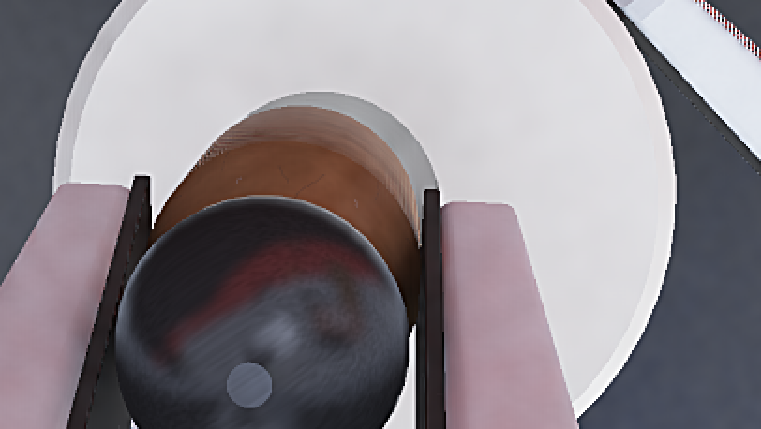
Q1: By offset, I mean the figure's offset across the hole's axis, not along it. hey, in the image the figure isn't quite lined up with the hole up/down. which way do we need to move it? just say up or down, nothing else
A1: down
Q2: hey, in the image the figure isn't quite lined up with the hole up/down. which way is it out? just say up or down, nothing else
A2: up
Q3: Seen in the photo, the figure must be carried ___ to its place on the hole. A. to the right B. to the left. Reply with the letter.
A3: A
